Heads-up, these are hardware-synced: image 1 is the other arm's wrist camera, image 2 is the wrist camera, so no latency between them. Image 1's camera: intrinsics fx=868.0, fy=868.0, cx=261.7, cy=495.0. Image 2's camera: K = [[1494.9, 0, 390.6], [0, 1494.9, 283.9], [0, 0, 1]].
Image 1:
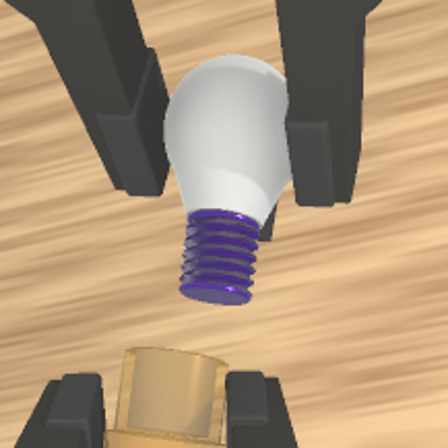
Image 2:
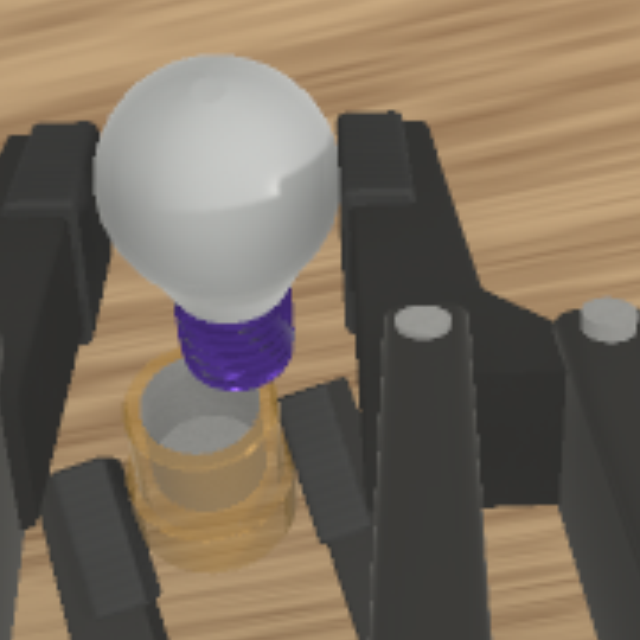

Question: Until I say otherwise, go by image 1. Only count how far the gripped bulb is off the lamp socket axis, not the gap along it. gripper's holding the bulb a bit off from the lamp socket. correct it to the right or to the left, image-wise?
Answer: to the left

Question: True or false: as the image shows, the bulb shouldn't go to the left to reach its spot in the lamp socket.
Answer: False

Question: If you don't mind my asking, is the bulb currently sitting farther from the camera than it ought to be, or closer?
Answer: closer

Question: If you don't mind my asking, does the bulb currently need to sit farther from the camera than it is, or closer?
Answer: farther

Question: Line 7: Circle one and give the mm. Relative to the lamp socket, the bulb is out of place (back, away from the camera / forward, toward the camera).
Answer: Forward, toward the camera, 2 mm
